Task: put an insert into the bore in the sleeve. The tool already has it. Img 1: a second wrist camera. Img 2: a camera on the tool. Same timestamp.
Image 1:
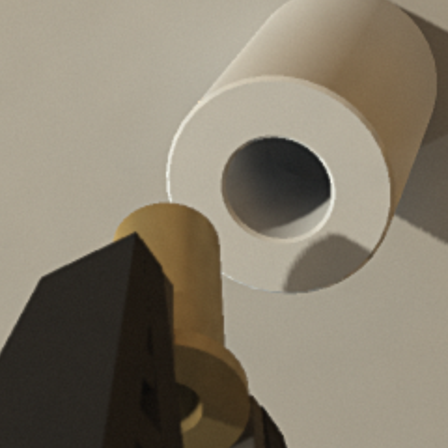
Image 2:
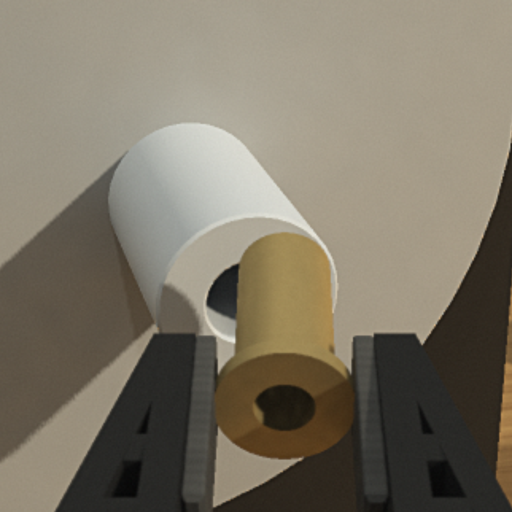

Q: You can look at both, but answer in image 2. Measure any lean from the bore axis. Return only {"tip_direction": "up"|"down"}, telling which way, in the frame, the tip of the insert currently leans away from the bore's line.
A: {"tip_direction": "up"}
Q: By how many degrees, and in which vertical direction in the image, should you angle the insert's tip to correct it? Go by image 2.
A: 9.6° down
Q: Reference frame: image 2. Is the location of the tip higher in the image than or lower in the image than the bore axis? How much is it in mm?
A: Higher, 8.8 mm
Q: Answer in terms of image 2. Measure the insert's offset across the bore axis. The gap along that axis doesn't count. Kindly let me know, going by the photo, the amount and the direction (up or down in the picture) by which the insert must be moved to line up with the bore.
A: Down, 8.8 mm
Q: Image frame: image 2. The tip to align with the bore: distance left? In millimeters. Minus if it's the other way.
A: 1.4
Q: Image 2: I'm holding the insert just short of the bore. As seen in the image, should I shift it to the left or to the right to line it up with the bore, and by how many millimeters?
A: To the left, 1.4 mm
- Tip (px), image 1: (166, 247)
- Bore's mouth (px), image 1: (277, 190)
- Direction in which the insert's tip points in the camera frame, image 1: [0.00, -0.63, 0.78]
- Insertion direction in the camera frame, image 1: [0.28, -0.46, 0.84]
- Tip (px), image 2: (284, 270)
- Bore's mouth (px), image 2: (249, 302)
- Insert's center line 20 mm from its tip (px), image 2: (284, 388)
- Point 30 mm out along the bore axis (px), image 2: (328, 432)
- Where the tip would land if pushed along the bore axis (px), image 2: (259, 235)
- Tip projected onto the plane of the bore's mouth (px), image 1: (194, 206)
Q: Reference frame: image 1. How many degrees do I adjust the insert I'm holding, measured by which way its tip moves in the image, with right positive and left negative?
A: 16.2°
